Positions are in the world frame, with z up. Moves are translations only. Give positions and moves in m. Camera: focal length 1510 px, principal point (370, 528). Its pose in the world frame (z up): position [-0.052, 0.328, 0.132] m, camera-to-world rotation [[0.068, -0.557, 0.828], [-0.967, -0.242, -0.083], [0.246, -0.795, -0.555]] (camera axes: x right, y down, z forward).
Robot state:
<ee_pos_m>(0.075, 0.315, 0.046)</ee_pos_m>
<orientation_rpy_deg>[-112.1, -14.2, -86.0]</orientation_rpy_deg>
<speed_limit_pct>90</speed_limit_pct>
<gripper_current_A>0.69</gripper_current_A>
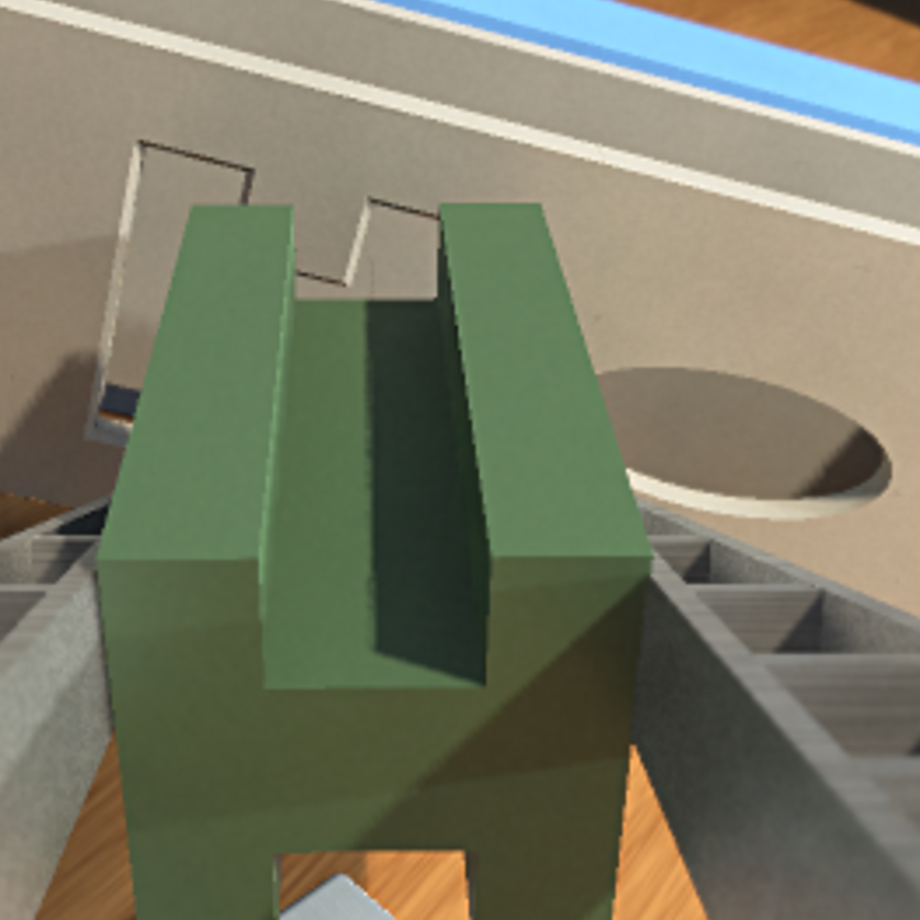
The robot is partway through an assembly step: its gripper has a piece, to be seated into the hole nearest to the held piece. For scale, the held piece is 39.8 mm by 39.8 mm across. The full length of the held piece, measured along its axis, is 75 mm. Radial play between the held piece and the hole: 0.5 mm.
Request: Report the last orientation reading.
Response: [-112.1, -14.2, -86.0]
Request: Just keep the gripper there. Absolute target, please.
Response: (0.075, 0.315, 0.046)
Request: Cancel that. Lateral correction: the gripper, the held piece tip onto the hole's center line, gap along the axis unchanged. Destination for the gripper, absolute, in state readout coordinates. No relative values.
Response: (0.075, 0.326, 0.041)
